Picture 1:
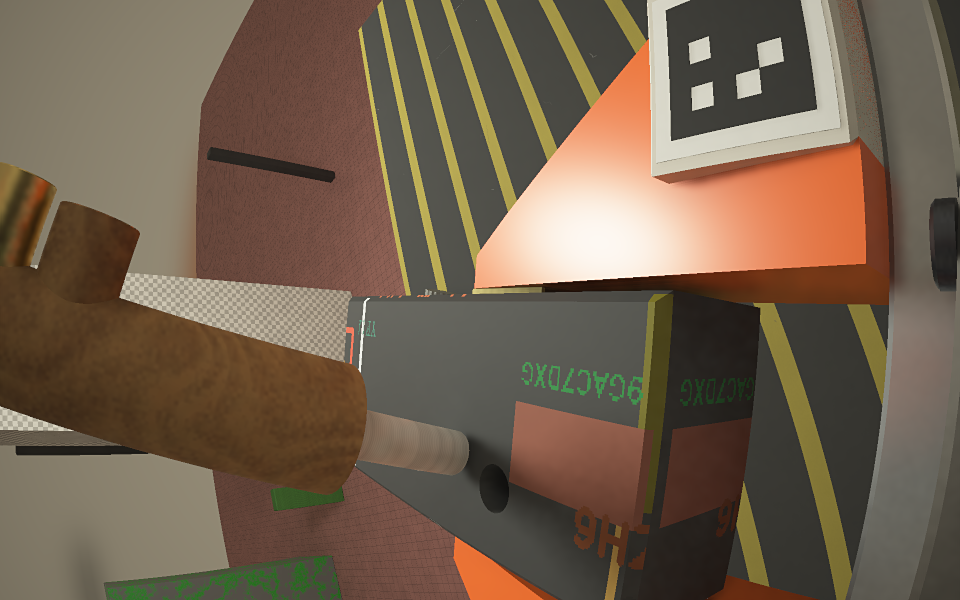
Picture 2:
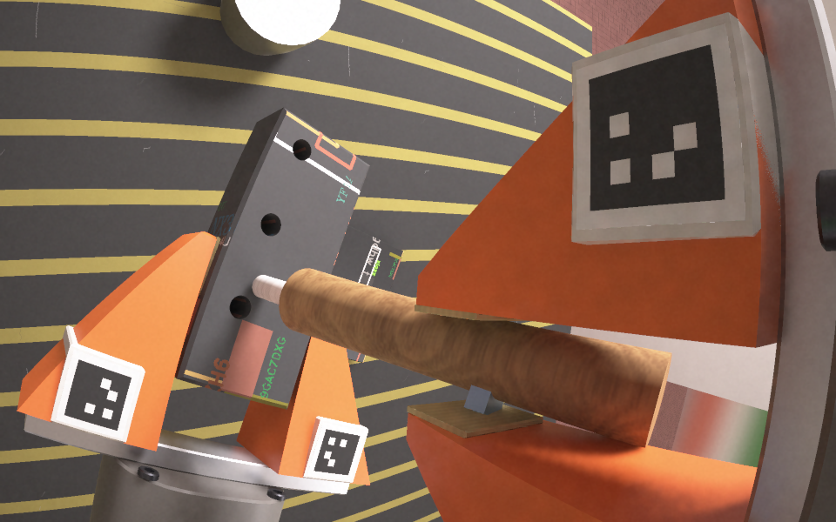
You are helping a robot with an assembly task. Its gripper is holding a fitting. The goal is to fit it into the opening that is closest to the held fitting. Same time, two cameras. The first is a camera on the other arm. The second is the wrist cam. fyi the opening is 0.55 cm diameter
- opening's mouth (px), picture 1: (493, 488)
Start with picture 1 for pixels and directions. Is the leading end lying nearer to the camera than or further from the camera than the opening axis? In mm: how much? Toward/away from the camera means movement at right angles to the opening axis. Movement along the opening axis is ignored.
5.2 mm further
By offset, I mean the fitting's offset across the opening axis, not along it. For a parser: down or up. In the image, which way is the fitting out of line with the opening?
up
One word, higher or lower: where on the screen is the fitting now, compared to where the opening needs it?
higher
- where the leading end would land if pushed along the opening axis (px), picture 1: (463, 452)
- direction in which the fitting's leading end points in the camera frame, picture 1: [0.75, 0.31, 0.59]
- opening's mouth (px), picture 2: (240, 307)
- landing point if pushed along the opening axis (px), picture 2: (258, 285)
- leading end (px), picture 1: (455, 453)
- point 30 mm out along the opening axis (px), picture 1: (204, 508)
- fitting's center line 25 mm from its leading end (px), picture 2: (335, 310)
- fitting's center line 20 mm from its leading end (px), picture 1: (294, 419)
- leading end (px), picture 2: (261, 286)
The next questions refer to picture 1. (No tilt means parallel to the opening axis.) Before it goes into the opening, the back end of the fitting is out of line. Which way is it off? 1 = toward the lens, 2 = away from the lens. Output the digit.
1
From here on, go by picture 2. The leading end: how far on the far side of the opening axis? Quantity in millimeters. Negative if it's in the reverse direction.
3.8
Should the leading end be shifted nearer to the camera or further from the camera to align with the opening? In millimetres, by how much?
3.8 mm nearer
